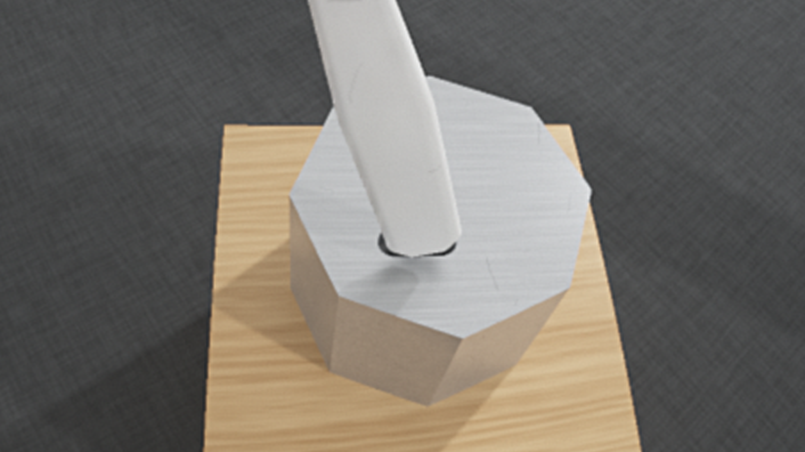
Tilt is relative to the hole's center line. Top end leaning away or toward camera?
toward
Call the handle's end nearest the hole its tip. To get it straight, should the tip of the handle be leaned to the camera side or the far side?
Lean it 6° to the camera side.
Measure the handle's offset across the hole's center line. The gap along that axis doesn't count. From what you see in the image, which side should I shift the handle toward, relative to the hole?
The left
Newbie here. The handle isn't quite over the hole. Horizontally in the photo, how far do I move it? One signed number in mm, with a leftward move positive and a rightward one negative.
+1.8 mm
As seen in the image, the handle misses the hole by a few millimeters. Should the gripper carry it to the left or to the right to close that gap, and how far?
To the left, 1.8 mm
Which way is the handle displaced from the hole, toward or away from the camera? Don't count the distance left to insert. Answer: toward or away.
toward
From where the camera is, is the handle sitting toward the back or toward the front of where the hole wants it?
front
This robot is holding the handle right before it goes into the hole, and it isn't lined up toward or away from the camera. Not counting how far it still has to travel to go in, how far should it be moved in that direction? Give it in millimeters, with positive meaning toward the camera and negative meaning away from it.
-2.5 mm
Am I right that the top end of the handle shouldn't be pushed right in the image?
No
